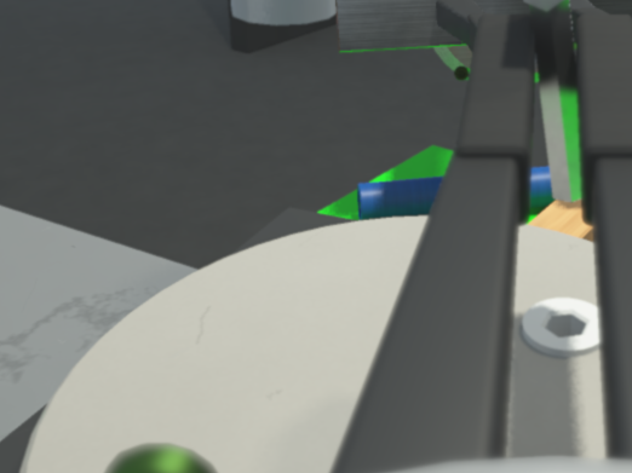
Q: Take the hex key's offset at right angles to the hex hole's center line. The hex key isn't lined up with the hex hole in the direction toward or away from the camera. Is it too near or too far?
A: Too far
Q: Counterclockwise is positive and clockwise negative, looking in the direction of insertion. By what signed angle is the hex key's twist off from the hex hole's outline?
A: +16°
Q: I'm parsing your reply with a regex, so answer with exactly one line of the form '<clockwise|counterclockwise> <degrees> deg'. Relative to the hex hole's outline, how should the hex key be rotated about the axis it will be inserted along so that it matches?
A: clockwise 16 deg
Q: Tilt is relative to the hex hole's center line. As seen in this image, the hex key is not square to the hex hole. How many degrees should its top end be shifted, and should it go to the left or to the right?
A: 9 degrees, to the right
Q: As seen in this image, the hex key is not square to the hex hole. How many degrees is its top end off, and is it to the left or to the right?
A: 9 degrees, to the left
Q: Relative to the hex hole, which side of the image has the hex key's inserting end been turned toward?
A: Right
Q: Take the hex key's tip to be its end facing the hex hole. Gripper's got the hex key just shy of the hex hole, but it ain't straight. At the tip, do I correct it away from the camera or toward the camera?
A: Toward
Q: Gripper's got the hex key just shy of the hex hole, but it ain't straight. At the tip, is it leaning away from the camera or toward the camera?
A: Away
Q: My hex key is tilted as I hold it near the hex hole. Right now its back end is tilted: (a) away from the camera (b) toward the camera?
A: b
